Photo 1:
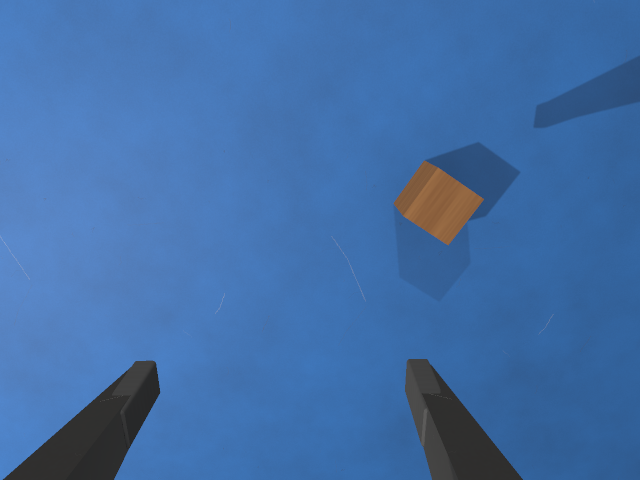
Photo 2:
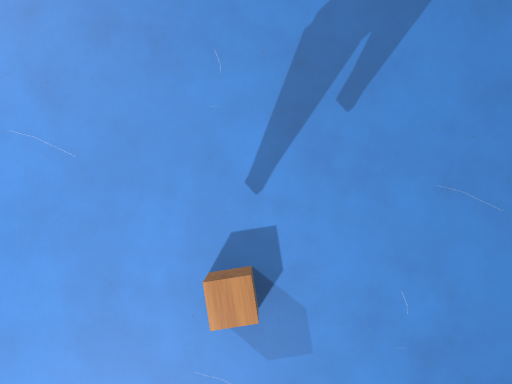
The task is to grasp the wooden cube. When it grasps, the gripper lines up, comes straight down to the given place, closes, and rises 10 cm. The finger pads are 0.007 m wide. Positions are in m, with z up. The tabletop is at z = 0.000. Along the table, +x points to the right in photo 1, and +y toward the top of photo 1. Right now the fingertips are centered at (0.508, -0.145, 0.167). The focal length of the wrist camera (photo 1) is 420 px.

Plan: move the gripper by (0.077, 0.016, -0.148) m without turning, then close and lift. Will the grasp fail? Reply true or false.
false

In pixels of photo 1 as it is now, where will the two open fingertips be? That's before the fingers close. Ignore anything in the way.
(380, 198) and (489, 197)

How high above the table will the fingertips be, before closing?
0.019 m
